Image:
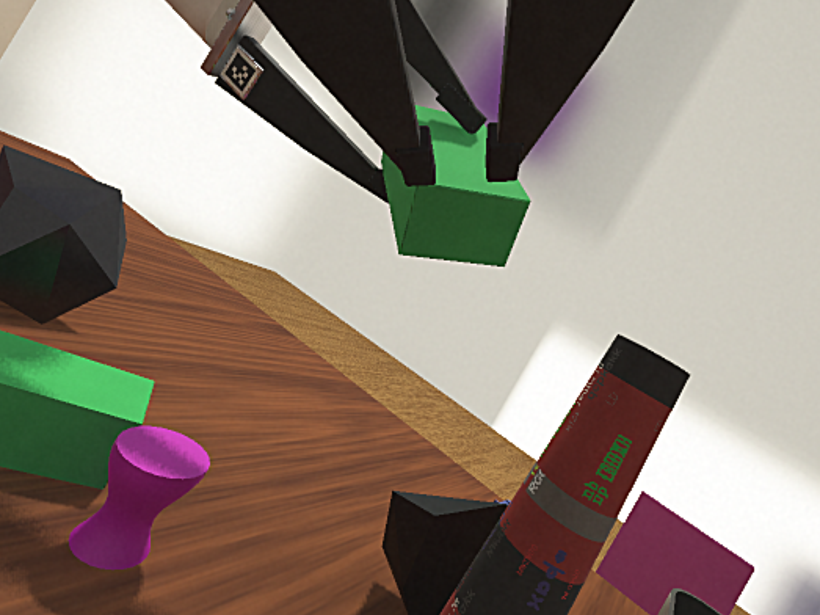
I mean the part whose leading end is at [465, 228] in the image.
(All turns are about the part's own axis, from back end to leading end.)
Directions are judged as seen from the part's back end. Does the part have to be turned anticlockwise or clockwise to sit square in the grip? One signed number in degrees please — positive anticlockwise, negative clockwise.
25.4
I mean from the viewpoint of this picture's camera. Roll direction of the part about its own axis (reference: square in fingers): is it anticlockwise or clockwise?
anticlockwise
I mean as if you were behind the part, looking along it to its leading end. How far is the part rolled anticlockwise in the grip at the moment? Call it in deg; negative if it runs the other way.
-25.4
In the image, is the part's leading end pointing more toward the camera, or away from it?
toward
